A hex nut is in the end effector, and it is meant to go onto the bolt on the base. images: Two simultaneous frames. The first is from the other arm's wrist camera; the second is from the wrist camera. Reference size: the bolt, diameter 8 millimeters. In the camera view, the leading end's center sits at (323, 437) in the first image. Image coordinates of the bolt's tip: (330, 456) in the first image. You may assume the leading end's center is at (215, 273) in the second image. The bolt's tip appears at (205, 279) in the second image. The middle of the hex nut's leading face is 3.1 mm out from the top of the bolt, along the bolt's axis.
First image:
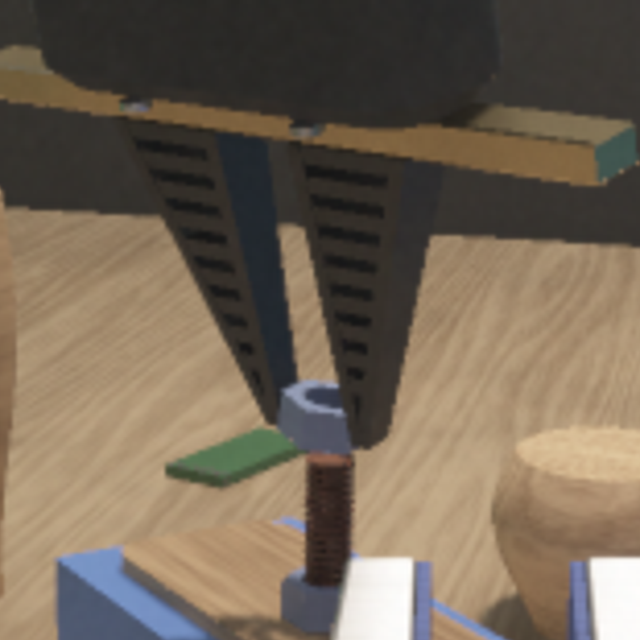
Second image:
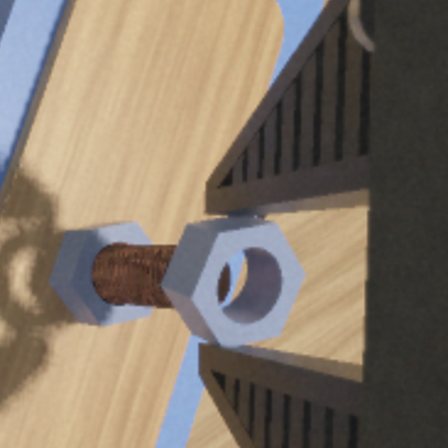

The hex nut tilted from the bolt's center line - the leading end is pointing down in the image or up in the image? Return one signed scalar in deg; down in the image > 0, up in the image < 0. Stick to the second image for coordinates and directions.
-10

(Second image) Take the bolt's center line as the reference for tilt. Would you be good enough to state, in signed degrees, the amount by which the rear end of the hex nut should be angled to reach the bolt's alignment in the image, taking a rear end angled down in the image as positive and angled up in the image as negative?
-10°

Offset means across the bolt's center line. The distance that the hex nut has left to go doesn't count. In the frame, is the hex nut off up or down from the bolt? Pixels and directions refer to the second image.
up

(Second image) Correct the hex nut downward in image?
Yes

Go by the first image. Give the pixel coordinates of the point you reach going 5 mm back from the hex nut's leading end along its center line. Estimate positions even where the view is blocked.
(328, 408)

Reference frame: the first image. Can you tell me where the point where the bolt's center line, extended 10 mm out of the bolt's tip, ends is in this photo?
(330, 394)

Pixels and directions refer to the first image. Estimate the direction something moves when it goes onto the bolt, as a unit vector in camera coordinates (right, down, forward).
[-0.03, 0.95, 0.30]

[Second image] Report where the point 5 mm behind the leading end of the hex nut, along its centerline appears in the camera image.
(240, 282)

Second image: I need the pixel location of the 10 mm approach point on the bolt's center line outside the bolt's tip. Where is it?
(256, 282)

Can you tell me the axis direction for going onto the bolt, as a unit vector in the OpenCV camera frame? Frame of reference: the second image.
[-0.47, -0.01, 0.88]

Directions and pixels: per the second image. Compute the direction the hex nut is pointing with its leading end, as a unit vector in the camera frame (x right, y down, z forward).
[-0.45, -0.18, 0.87]

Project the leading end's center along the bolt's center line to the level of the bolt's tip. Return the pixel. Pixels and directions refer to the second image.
(200, 272)

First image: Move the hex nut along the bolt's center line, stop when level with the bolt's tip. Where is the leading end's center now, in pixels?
(323, 456)
